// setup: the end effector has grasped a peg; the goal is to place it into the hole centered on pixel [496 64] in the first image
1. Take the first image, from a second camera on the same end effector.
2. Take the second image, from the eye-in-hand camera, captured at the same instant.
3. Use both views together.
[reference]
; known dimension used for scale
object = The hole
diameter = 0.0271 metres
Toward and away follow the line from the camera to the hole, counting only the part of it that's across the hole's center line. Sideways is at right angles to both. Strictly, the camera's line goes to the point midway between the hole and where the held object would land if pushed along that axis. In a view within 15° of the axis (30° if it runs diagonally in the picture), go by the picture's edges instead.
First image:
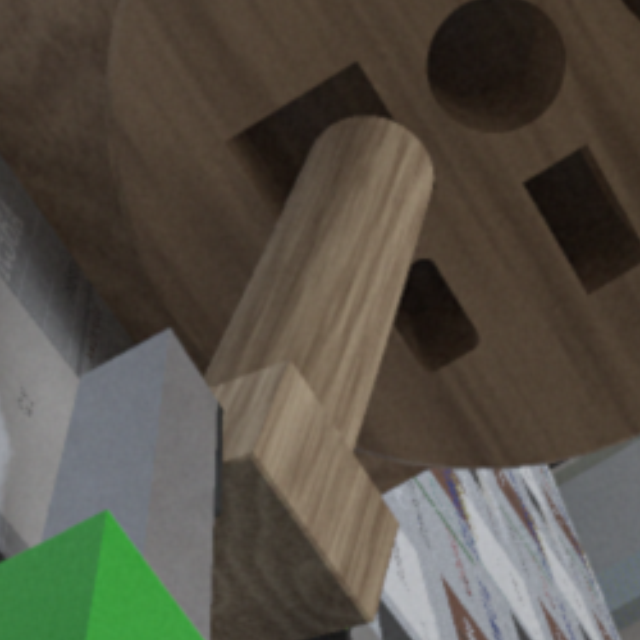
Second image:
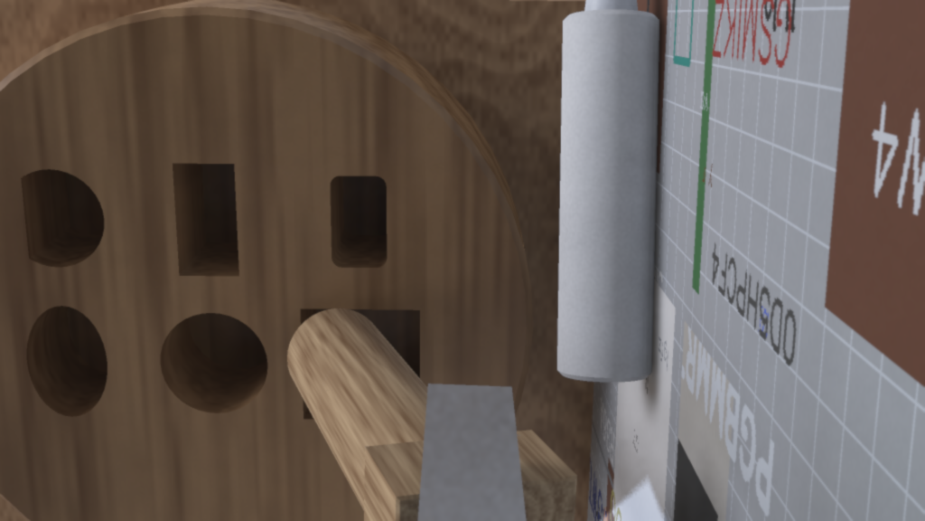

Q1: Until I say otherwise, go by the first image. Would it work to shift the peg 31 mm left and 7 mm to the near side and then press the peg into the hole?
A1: Not yet. That move goes the wrong way. Swing the peg's back end 18.5° right and 3.4° to the near side, pivoting on its tip. Shift the peg 31 mm right and 7 mm to the near side. Then slide it straight in.
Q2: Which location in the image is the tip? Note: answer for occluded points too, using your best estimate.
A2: (370, 173)
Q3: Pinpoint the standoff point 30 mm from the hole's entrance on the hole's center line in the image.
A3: (526, 102)
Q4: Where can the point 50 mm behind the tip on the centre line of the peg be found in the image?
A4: (315, 318)
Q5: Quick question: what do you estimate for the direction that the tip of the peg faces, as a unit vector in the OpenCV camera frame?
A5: [0.25, -0.46, 0.85]
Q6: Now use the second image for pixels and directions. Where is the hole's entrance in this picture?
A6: (214, 363)
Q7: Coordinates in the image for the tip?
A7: (335, 355)
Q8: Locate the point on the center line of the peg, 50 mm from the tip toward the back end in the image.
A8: (388, 431)
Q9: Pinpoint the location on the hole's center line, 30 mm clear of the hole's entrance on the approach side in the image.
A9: (186, 412)
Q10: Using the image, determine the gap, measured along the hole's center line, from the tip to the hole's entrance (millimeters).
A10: 4 mm
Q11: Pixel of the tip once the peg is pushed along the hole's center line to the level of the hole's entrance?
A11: (337, 349)
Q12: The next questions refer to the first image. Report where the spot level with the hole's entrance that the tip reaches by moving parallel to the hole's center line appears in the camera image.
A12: (368, 167)
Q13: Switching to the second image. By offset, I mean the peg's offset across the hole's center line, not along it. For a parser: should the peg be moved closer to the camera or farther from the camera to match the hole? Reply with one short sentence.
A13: It should be moved farther from the camera.
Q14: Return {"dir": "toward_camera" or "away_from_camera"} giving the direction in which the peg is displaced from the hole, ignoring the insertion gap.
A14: {"dir": "toward_camera"}
